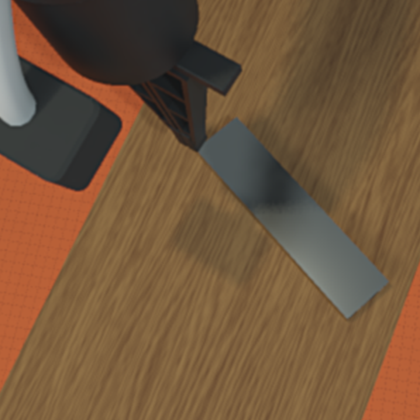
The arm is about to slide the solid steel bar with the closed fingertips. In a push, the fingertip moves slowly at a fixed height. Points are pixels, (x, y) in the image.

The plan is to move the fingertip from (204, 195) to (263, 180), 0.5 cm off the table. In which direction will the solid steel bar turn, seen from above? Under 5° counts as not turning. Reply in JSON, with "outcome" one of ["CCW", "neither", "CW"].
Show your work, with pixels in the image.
In the image, it goes mostly right.
The center of mass is at (290, 217).
The push's line passes above the center of mass.
Pushing right, above the center of mass, turns it clockwise.
Answer: {"outcome": "CW"}
